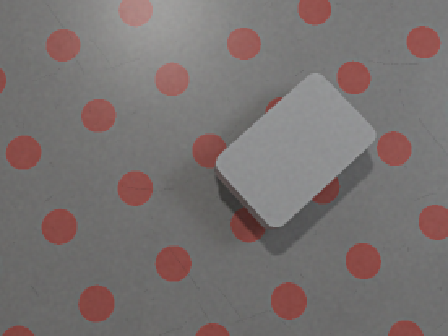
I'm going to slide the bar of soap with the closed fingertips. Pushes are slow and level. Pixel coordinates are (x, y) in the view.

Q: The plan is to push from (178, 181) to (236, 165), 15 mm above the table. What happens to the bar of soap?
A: It slides along with almost no turn.
